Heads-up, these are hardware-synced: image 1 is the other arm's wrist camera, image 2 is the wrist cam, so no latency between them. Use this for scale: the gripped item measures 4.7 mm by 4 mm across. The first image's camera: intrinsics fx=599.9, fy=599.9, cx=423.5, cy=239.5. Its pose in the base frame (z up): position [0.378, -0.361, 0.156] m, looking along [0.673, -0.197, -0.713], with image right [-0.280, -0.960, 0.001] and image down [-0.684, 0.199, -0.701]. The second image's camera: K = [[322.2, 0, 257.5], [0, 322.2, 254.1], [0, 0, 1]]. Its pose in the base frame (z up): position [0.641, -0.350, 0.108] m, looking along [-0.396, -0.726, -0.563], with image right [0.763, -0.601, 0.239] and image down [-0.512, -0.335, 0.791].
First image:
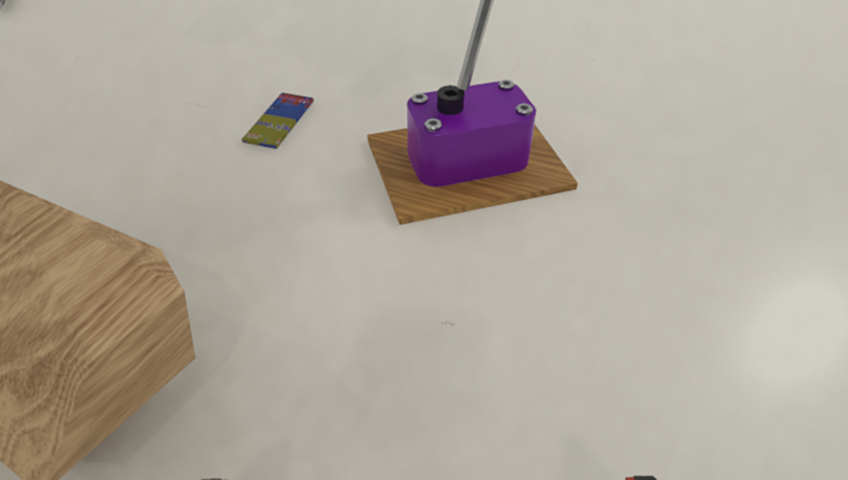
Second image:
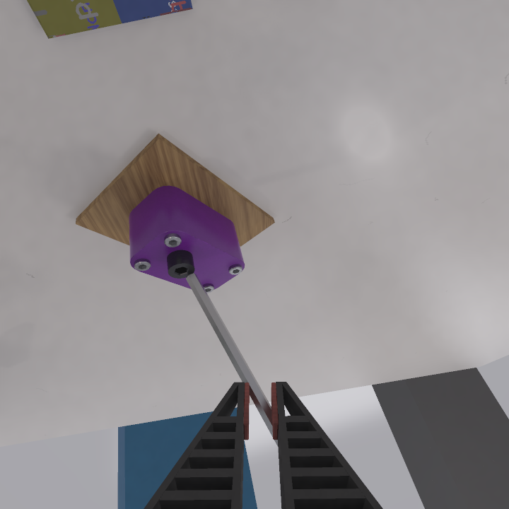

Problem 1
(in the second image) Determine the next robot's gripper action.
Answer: Tilt the gripped item's rear end 18° left and 6° to the near side, pivoting on its leading end. Roll it 19° counterclockwise, as seen from its rear end. Shift the gripped item 3.3 mm left and 3.2 mm to the near side. Then guide it straight in.
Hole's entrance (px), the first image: (450, 92)
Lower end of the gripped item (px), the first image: (462, 88)
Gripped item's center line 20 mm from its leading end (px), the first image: (477, 35)
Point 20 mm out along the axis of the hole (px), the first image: (452, 42)
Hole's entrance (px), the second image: (181, 271)
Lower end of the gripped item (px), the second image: (190, 276)
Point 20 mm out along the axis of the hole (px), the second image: (187, 316)
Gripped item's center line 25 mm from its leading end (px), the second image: (220, 328)
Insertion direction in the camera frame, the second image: [-0.24, -0.79, 0.56]
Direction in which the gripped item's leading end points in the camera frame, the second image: [-0.52, -0.76, 0.38]
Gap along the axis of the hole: 0.8 mm
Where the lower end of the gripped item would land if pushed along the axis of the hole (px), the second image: (190, 274)
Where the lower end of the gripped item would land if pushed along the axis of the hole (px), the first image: (462, 90)
